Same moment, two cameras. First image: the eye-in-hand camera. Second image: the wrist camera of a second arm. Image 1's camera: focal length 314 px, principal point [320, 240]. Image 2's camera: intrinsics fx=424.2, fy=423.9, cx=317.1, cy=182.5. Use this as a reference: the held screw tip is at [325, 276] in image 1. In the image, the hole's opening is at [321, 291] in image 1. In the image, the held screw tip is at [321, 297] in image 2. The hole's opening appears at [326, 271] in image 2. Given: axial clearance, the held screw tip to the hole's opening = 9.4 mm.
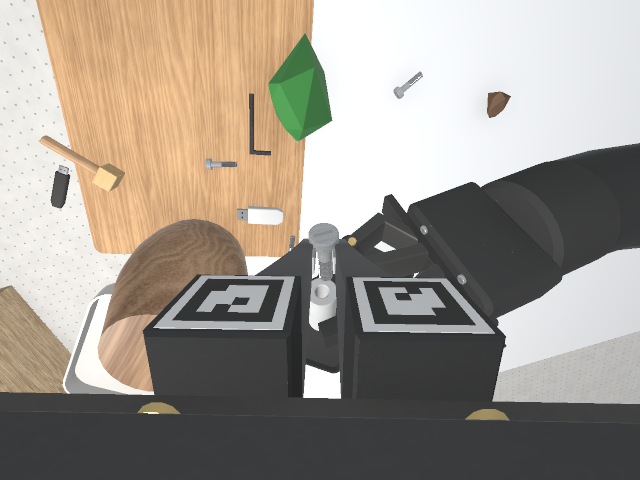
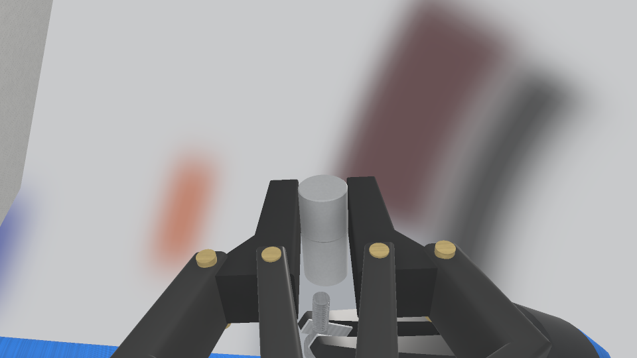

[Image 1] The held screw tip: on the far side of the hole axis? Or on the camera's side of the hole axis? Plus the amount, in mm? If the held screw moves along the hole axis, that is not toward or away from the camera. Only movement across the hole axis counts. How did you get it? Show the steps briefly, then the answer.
Image 1: leading end at [325, 276], hole at [321, 291]
Image 2: leading end at [321, 297], hole at [326, 271]
Let g be the gap along the axis, d the offset away from image 1's camera, and s the offset to the right in image 1
s ≈ 1.7 mm
In image 1 it looks 6.7 mm out along the axis: 0.44 g + 0.9 d - 0.01 s = 6.7
In image 2 it looks 8.7 mm out along the axis: 0.73 g + 0.28 d + 0.63 s = 8.7
Solving: g = 9.3 mm, d = 2.9 mm
Answer: 2.9 mm to the far side

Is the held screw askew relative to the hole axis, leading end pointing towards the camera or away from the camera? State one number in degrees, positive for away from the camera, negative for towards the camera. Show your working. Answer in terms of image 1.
Leading end at [325, 276]
20 mm back along its center line: [324, 248]
If it were straight, that would be at [326, 251]
The difference has a component of 2.4 px away from the camera
At about 2.14 px/mm, that's 2.4 / 2.14 = 1.1 mm
Its rear end leans asin(1.1 / 20) = 3° that way, so its leading end points towards the camera
Answer: -3
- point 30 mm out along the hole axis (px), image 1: [321, 256]
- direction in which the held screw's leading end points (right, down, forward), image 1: [0.04, 0.62, 0.78]
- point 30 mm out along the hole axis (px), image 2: [328, 331]
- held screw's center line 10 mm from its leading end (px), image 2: [320, 317]
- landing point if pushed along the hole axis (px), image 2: [320, 277]
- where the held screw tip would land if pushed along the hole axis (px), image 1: [325, 285]

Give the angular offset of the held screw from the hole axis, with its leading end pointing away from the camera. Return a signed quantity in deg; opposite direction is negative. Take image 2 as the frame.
-1
